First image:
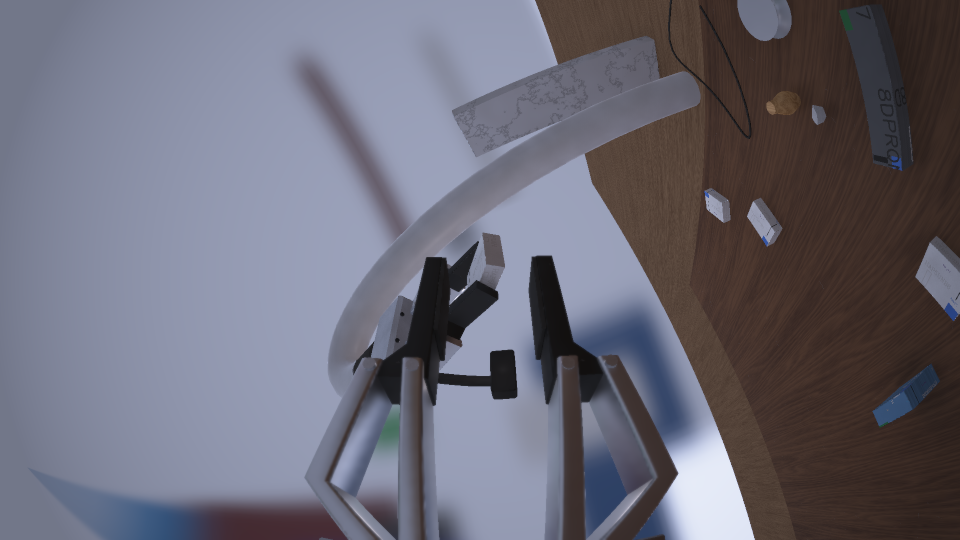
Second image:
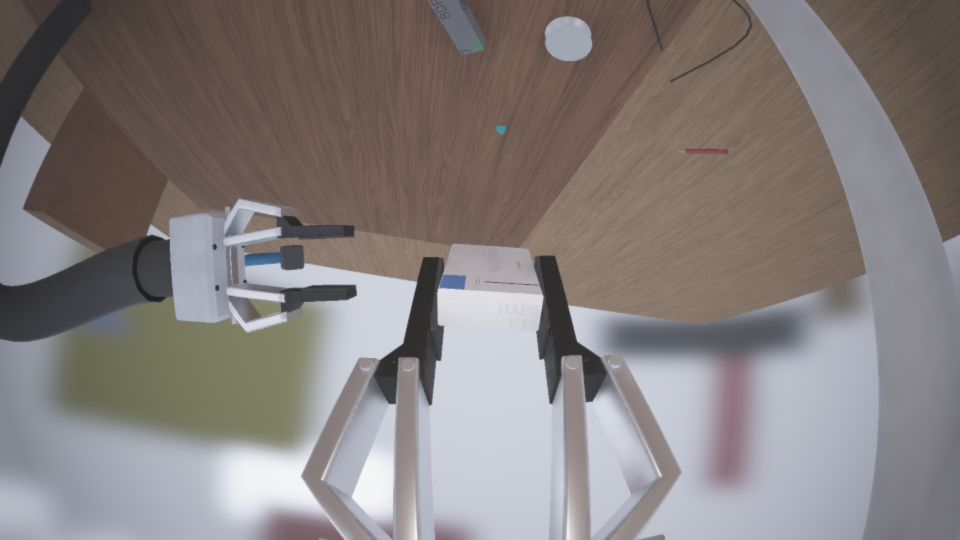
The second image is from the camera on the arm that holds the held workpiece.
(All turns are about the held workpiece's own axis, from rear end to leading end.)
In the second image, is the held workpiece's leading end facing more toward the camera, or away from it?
away

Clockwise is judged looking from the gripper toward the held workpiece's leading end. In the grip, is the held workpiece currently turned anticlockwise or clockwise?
clockwise

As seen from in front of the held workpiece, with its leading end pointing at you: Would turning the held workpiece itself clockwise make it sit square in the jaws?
yes

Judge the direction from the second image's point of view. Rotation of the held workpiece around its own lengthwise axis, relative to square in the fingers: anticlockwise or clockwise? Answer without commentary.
clockwise
